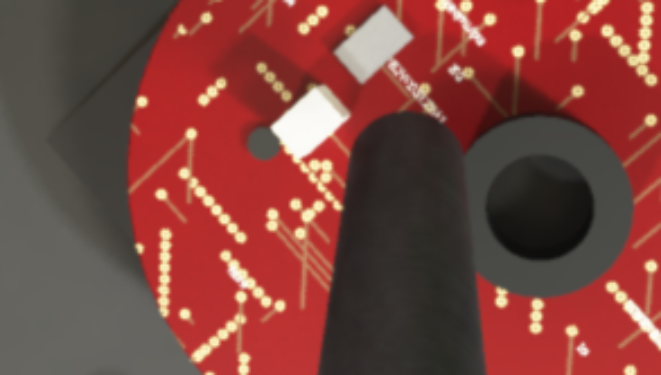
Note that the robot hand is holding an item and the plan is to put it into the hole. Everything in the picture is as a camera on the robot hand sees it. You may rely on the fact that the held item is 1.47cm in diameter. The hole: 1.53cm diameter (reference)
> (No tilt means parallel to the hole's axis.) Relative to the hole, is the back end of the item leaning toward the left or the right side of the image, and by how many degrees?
Toward the right side, 5 degrees
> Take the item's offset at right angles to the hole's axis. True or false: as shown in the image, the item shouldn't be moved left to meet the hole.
True
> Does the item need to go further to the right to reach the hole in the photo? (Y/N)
Y
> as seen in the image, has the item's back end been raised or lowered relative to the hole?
it's been lowered.
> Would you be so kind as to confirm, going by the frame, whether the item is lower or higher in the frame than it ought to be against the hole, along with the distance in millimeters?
Higher, 7.9 mm
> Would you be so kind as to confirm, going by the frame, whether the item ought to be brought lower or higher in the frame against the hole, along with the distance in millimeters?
Lower, 7.9 mm
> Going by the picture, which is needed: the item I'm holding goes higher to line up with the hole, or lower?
lower
